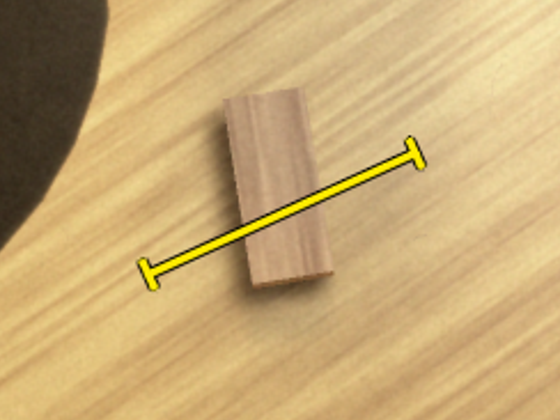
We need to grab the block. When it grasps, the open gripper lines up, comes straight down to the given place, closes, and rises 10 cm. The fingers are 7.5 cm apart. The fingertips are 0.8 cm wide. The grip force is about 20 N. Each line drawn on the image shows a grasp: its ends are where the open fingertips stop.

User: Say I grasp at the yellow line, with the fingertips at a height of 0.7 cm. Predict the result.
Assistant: It's held firmly, and lifts cleanly.
